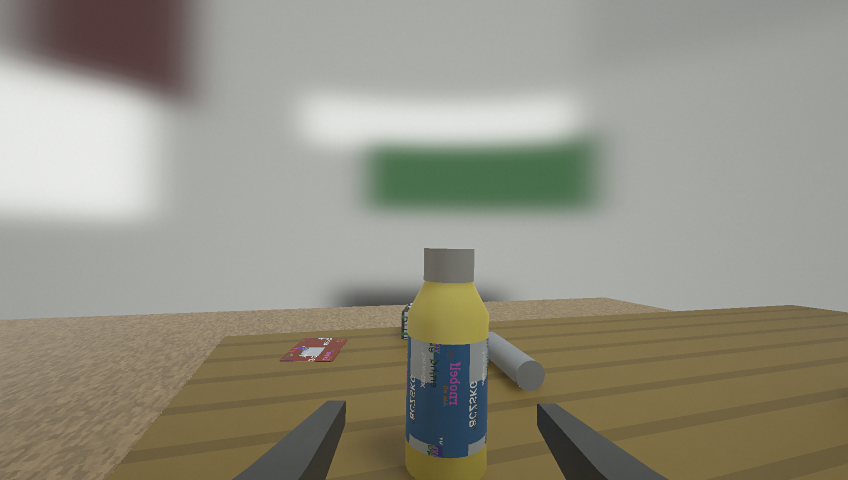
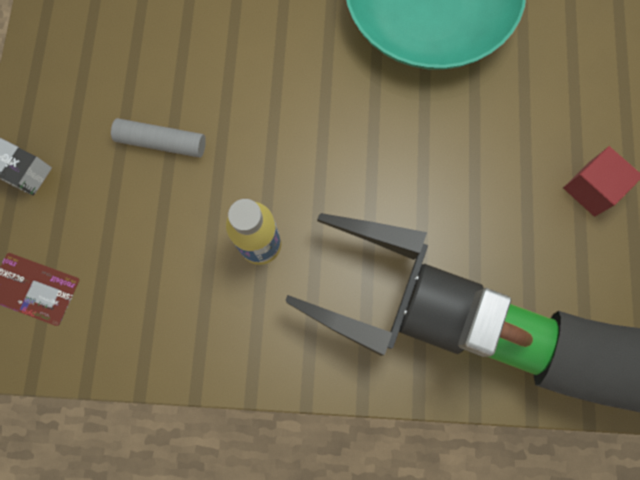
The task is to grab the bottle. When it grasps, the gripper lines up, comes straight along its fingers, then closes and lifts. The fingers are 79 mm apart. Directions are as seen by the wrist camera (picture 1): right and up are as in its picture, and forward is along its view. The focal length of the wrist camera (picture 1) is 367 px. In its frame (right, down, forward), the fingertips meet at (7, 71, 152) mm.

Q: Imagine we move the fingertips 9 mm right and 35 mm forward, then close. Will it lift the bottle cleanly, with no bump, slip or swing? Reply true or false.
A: false

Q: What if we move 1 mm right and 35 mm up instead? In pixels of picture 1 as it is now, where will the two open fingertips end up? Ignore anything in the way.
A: (349, 326) and (540, 329)

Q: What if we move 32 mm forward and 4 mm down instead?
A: (359, 390) and (517, 392)
